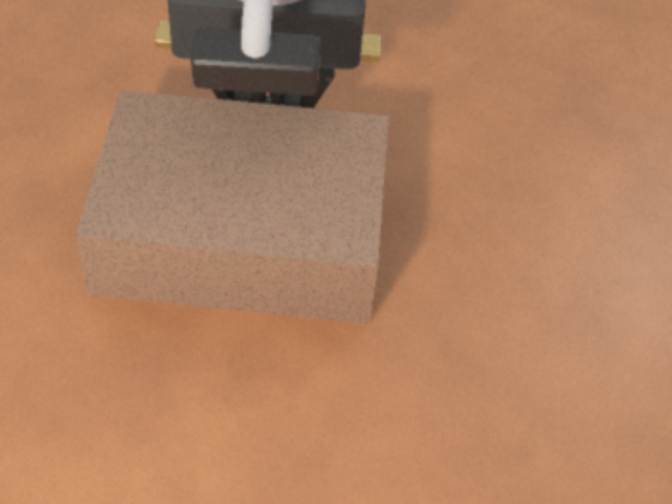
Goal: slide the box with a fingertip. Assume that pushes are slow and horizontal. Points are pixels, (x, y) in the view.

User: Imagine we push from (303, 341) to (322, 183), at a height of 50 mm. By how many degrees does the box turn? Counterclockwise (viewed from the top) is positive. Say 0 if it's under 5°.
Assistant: 32
